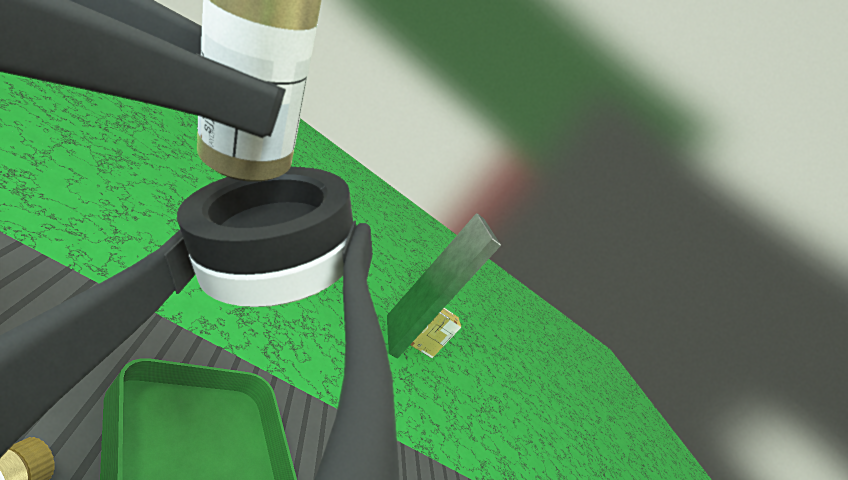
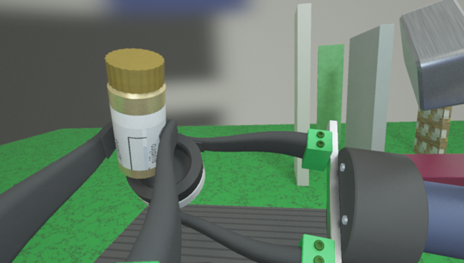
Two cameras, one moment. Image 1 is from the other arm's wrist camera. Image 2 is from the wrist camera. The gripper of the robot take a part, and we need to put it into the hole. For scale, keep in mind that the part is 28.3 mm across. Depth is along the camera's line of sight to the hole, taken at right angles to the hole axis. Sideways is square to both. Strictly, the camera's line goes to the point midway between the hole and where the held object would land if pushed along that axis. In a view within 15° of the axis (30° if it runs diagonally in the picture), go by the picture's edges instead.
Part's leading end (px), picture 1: (245,159)
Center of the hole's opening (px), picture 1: (266,198)
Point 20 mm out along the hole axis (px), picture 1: (253,136)
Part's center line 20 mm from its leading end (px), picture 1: (252,102)
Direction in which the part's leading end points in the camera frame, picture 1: [-0.32, 0.75, 0.58]
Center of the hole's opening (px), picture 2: (164,163)
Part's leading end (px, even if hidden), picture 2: (142,164)
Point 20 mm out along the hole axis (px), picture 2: (156,147)
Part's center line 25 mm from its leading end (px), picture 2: (140,133)
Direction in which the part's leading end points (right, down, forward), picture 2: [-0.16, 0.80, 0.59]
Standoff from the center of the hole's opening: 9.3 mm
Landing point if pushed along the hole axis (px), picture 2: (147,170)
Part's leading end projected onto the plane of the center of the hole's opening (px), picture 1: (251,186)

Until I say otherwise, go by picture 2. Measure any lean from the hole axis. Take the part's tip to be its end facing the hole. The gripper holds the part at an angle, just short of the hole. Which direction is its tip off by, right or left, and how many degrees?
Left, 18 degrees

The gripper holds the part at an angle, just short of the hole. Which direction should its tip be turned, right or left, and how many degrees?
Right, 18 degrees

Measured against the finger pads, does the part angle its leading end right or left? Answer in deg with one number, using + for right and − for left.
-10

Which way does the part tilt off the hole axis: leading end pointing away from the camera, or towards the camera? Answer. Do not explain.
Towards

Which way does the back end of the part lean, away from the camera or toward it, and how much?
Away from the camera, 10 degrees.
